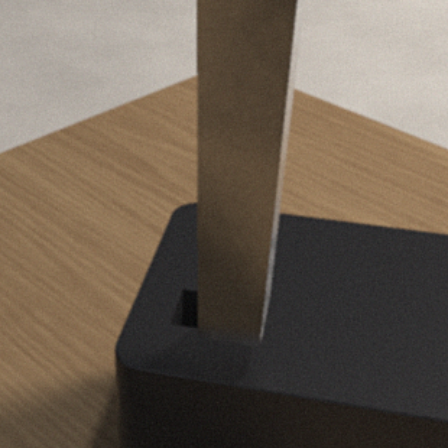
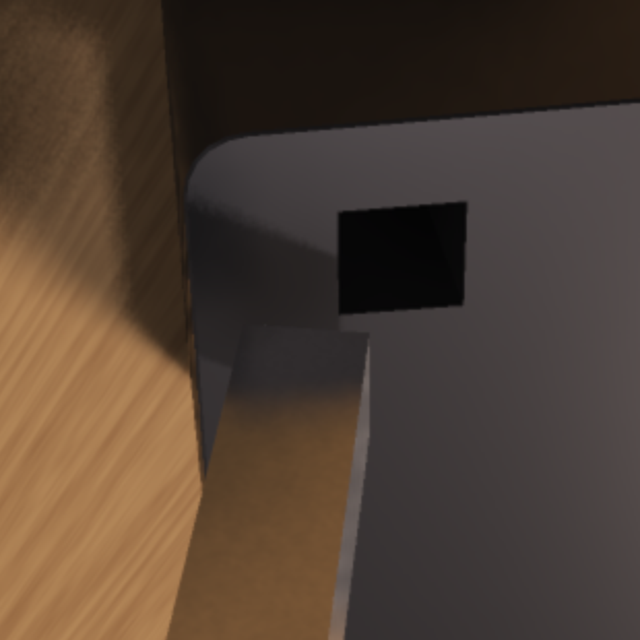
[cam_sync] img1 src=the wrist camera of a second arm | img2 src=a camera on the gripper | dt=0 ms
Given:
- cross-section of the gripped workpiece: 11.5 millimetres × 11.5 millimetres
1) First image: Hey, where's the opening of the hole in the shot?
[205, 310]
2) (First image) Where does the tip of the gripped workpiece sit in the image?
[234, 317]
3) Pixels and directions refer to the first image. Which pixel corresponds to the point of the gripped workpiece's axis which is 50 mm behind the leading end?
[247, 96]
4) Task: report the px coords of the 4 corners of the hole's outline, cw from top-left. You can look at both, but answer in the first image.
[183, 288], [238, 297], [228, 333], [170, 324]
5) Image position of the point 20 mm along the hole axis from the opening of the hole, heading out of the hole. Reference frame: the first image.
[209, 227]
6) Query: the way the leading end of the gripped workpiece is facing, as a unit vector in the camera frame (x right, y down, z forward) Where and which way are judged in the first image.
[0.05, 0.57, 0.82]
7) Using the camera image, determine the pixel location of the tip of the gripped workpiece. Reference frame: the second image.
[307, 377]
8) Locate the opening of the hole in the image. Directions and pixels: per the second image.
[401, 259]
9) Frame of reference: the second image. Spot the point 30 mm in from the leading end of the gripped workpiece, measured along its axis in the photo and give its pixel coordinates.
[262, 620]
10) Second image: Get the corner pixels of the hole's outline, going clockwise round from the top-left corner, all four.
[337, 211], [467, 200], [463, 305], [338, 315]
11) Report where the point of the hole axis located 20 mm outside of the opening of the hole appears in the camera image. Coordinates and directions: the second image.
[444, 392]
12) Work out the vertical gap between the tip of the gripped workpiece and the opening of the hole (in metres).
0.0076 m
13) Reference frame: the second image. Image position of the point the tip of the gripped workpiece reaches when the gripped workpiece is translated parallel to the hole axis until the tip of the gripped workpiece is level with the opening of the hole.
[297, 328]
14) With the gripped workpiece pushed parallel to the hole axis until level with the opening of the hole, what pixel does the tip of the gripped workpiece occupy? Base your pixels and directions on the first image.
[231, 347]
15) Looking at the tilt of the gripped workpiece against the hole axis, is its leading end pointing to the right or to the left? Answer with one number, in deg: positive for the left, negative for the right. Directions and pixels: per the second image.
-14
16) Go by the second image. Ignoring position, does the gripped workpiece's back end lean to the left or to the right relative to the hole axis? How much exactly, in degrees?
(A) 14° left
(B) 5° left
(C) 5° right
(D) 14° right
A
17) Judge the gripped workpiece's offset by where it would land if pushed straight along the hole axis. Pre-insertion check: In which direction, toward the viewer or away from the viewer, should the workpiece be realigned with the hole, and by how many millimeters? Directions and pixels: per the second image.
Toward the viewer, 5.2 mm
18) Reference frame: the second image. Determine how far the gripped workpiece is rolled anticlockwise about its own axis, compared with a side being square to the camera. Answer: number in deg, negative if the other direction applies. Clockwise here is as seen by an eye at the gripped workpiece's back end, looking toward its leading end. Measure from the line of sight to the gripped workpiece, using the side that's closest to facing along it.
9
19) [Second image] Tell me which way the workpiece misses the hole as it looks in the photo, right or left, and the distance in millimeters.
Left, 11.2 millimeters
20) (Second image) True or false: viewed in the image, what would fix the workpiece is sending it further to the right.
True
